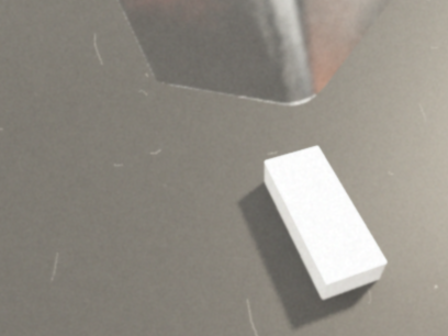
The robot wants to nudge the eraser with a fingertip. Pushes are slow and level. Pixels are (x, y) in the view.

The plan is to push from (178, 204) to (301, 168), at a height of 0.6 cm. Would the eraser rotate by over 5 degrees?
Yes

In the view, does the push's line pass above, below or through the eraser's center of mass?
Above it

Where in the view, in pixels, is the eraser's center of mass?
(319, 218)
